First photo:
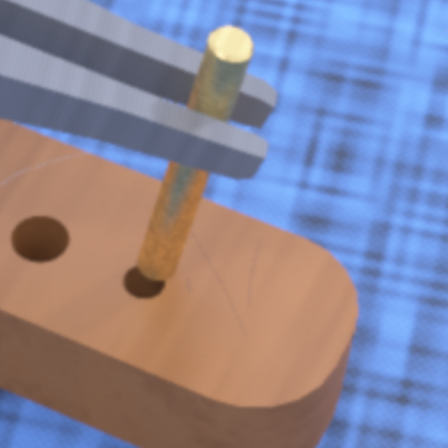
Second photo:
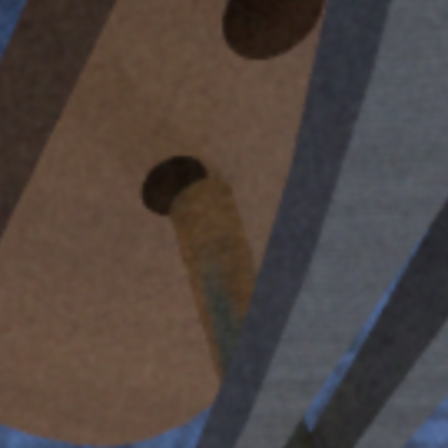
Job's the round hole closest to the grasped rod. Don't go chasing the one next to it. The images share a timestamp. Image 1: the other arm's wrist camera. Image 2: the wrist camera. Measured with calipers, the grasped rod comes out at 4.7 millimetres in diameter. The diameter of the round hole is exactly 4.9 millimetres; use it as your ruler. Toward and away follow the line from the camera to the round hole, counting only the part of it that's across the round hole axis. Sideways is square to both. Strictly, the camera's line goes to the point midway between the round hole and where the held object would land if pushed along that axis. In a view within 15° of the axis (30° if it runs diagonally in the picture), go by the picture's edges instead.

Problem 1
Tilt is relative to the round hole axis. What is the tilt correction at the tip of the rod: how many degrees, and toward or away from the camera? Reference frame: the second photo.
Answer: 9.3° away from the camera
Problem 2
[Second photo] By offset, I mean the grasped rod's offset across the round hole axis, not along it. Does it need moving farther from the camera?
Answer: No.
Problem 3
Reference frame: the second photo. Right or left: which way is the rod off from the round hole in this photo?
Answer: It's off to the right.
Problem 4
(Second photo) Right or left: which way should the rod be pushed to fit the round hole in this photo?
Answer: It should be pushed to the left.
